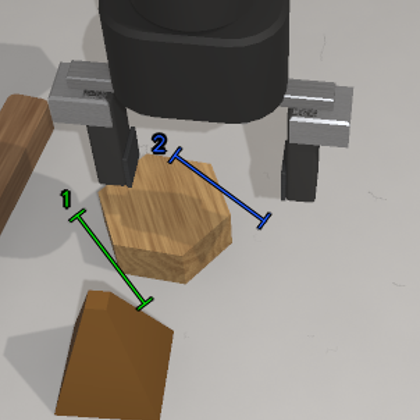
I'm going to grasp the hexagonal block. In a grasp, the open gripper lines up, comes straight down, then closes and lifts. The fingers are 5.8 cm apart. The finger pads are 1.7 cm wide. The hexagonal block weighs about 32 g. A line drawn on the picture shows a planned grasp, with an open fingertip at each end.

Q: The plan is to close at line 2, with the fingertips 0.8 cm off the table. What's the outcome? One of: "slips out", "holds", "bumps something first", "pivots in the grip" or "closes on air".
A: slips out
